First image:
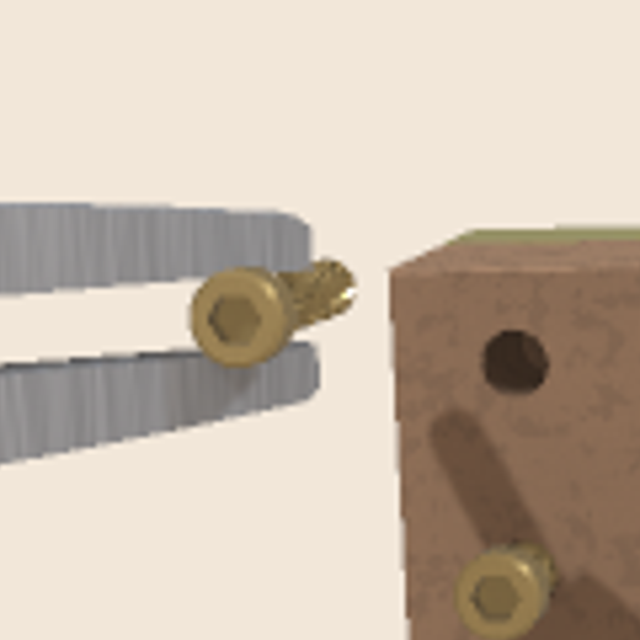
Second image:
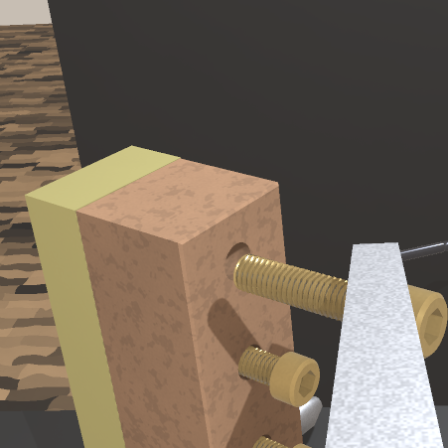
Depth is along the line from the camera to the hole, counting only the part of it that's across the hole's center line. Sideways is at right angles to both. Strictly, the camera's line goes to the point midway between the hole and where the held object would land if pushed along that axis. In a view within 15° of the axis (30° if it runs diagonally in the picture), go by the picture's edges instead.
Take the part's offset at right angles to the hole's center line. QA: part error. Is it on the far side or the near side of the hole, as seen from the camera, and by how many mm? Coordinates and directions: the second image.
Near side, 24.3 mm
